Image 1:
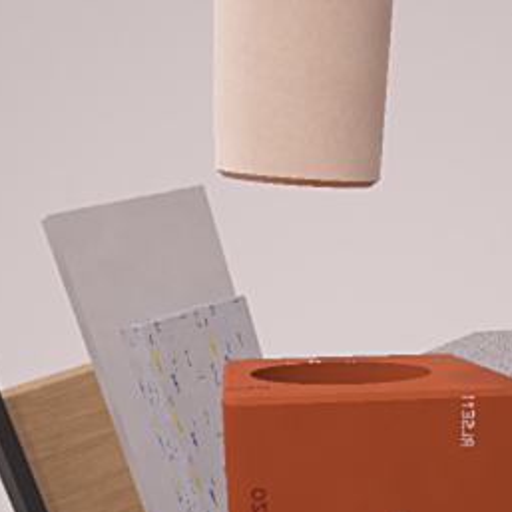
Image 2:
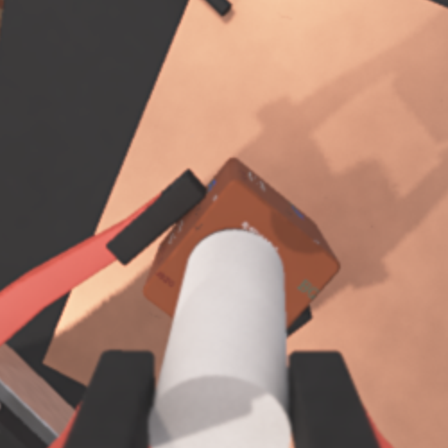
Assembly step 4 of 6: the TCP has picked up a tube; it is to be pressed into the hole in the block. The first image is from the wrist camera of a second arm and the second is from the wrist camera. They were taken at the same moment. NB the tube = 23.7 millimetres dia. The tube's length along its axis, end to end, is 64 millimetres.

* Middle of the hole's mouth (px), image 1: x=340, y=371
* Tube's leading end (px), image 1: x=298, y=180
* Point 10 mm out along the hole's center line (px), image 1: x=339, y=302
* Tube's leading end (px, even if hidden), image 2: x=235, y=273
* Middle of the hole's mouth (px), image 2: x=233, y=274
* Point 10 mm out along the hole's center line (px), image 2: x=233, y=284
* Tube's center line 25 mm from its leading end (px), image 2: x=230, y=322
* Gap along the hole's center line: 27 mm
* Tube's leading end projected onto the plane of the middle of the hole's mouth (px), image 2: x=233, y=247
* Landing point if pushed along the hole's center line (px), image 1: x=303, y=367
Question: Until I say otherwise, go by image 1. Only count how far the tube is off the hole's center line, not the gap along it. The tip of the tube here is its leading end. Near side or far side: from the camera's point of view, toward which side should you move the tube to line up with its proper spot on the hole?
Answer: Near side
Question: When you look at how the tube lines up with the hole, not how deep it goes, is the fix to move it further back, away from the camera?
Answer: No
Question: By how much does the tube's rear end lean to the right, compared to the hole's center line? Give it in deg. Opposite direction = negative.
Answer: 4
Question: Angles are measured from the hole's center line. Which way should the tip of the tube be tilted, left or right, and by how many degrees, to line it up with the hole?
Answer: Right, 4 degrees
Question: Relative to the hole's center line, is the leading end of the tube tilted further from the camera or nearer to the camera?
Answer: Further
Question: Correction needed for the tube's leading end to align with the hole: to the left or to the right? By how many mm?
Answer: 6 mm right
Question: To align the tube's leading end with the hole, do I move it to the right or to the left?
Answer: Right
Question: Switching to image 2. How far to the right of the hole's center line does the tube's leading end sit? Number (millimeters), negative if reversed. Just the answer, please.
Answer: 0
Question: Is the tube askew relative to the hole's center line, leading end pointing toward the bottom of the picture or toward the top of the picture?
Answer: Up
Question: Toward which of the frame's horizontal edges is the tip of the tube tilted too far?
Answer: Toward the top edge
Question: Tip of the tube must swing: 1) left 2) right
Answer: 1
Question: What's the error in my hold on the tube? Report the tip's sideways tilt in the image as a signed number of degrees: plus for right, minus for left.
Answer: 3°
